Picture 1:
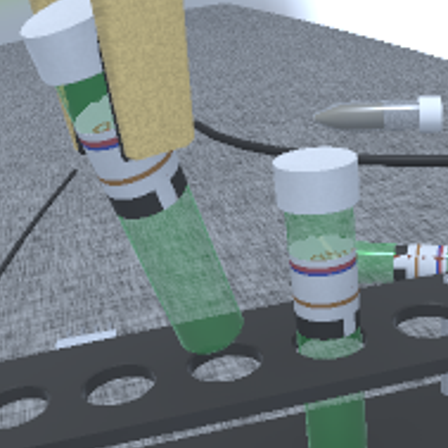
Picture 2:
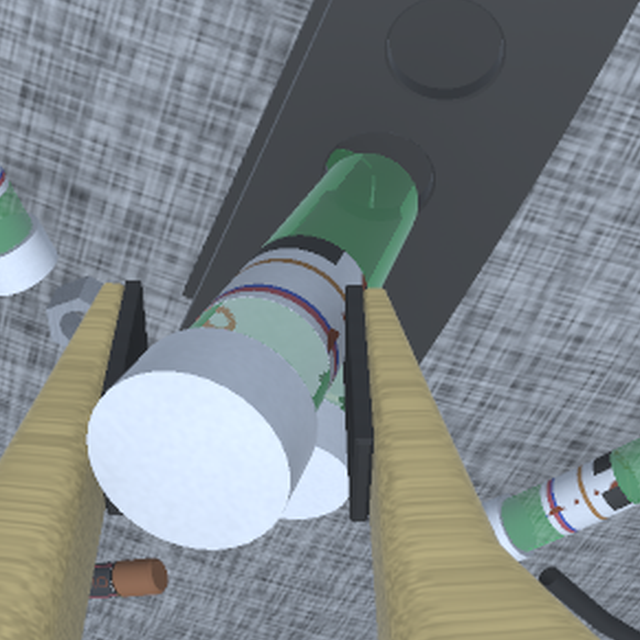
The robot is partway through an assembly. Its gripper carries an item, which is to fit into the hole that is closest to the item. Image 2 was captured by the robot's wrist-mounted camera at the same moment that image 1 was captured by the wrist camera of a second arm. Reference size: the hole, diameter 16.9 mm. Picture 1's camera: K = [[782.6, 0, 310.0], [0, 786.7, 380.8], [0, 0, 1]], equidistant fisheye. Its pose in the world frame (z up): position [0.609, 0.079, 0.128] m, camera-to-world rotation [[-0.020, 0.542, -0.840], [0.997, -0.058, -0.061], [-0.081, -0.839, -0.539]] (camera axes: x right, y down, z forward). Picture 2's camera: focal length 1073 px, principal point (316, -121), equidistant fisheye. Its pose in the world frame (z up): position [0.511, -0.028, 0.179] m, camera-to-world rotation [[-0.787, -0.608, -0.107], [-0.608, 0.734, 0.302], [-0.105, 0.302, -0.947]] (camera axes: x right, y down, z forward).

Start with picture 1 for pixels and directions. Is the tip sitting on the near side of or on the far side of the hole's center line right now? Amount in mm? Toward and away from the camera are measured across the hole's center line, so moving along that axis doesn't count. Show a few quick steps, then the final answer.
Picture 1: tip at (212, 331), hole at (224, 360)
Picture 2: tip at (369, 198), hole at (378, 179)
Let g be the gap along the axis, d the offset away from picture 1's camera, and s the offset to the right in picture 1
s ≈ -1.7 mm
In picture 1 it looks 6.7 mm out along the axis: 0.86 g + 0.5 d = 6.7
In picture 2 it looks -1.0 mm across the axis (right is positive): 0.92 d - 0.39 s = -1.0
Solving: g = 8.8 mm, d = -1.8 mm
Answer: 1.8 mm to the near side
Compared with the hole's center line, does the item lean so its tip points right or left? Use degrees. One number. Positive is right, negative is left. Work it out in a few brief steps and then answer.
Tip at (212, 331)
50 mm back along its center line: (127, 143)
If it were straight, that would be at (178, 106)
The difference has a component of 52.9 px left
At about 5.35 px/mm, that's 52.9 / 5.35 = 9.9 mm
Its tail end leans asin(9.9 / 50) = 11° that way, so its tip points right
Answer: +11
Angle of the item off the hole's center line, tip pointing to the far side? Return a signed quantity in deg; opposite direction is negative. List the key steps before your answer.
If it were straight, the item would be seen about 62° from end-on
It's seen about 48° from end-on
Its tail end leans 62 - 48 = 14° to the near side, so its tip points to the far side
Answer: +14
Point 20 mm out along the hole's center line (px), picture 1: (212, 280)
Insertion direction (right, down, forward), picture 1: [0.08, 0.84, 0.54]
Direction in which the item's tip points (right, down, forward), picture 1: [0.23, 0.63, 0.74]
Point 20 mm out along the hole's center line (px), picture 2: (370, 257)
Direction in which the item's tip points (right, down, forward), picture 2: [0.24, -0.01, 0.97]
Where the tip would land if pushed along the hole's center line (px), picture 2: (373, 166)
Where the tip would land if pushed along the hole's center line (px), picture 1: (218, 365)
